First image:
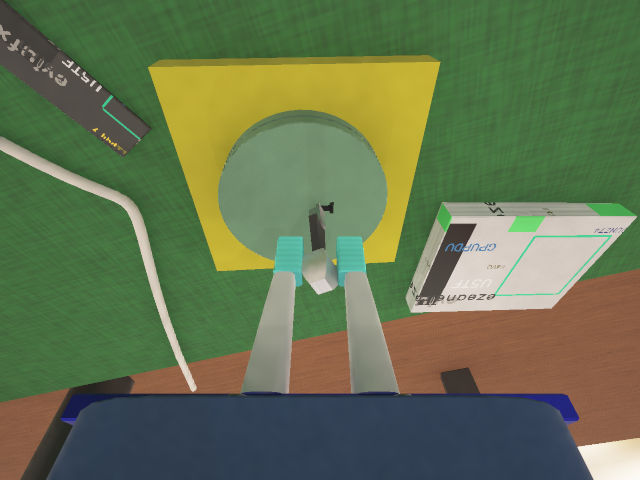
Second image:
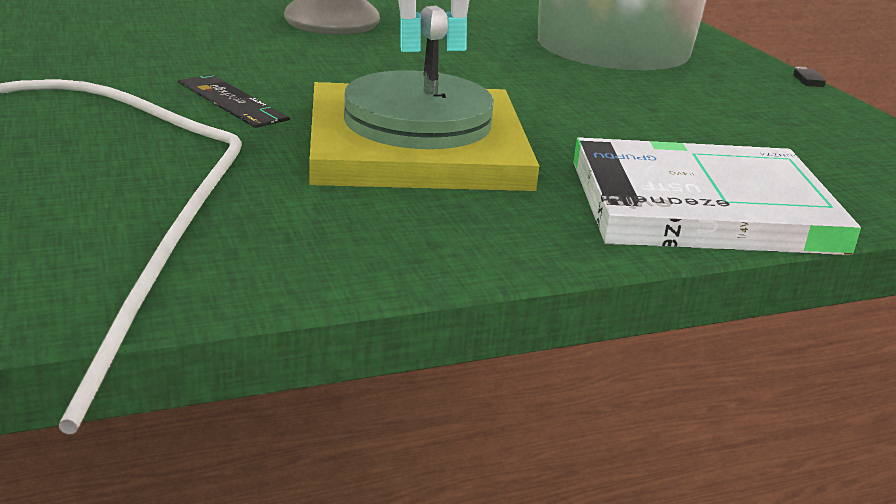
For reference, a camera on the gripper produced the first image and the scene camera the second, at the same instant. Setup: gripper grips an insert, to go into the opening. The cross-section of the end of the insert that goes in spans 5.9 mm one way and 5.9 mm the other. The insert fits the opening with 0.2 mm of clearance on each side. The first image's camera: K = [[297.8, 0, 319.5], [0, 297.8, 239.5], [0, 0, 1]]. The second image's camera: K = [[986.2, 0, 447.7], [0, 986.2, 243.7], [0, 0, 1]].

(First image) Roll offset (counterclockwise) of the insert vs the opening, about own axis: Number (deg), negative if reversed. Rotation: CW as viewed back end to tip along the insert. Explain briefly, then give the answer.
Across its tip, its midline runs from [310, 212] to [321, 207]
Matched to the opening, that would run from [309, 210] to [322, 209]
So it's rolled about 24° counterclockwise
Final answer: 24
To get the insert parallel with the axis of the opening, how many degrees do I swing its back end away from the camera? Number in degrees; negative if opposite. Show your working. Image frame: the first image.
Tip at [315, 209]
30 mm back along its center line: [319, 257]
If it were straight, that would be at [320, 255]
The difference has a component of 1.7 px farther from the camera
At about 1.86 px/mm, that's 1.7 / 1.86 = 0.9 mm
Its back end leans asin(0.9 / 30) = 2° that way, so its tip points closer to the camera
Final answer: -2
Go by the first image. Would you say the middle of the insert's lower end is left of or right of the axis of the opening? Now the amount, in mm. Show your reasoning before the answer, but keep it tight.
Tip at [315, 209], opening at [326, 208]
Gap along the axis ≈ 1.1 mm
Pushed straight in, it lands at [315, 208]
Its miss has a component of 11.0 px left
Scale that way ≈ 2.17 px/mm
Offset = 11.0 / 2.17 = 5.1 mm
Final answer: 5.1 mm left
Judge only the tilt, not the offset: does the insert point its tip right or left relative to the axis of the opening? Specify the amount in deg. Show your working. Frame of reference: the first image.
Tip at [315, 209]
30 mm back along its center line: [319, 257]
If it were straight, that would be at [320, 255]
The difference has a component of 1.5 px left
At about 2.61 px/mm, that's 1.5 / 2.61 = 0.6 mm
Its back end leans asin(0.6 / 30) = 1° that way, so its tip points right
Final answer: 1 deg right
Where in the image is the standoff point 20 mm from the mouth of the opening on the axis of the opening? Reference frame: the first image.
[331, 236]
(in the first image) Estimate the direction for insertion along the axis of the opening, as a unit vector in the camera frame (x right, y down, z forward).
[-0.07, -0.66, 0.75]
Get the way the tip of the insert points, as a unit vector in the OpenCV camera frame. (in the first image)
[-0.05, -0.68, 0.73]
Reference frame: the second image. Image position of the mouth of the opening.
[439, 95]
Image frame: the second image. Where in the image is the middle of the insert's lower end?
[429, 93]
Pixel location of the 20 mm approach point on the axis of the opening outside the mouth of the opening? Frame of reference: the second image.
[442, 57]
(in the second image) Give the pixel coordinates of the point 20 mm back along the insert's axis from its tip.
[431, 55]
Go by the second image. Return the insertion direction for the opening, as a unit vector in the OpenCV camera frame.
[-0.07, 0.88, 0.47]
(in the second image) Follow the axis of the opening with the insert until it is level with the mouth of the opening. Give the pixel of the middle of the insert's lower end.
[429, 95]
